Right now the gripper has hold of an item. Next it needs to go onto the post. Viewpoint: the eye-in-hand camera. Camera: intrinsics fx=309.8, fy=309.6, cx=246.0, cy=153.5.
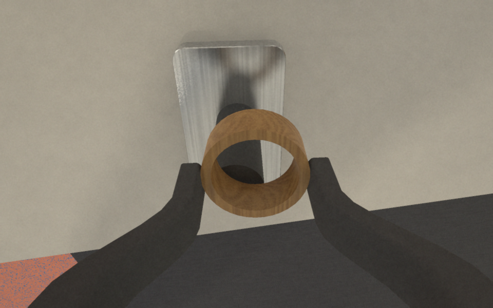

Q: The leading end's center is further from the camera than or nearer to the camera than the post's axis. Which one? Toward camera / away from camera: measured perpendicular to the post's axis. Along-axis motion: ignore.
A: nearer
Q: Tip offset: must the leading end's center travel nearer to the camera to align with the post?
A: no
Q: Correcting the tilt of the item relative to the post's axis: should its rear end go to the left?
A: no
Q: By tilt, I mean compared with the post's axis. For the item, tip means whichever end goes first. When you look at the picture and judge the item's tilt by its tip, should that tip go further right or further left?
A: The tip should go further left.
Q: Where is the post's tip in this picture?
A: (235, 188)
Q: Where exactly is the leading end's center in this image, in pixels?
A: (254, 153)
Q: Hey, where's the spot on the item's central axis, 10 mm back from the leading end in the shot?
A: (254, 168)
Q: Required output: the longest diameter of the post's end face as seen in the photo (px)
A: 58
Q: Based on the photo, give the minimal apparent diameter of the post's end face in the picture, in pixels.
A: 44
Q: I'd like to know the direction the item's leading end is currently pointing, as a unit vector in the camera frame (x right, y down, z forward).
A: [0.02, -0.55, 0.84]
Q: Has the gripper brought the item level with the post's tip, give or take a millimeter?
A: yes
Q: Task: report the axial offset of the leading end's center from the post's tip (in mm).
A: 0.8
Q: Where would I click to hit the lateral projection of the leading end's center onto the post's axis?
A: (235, 189)
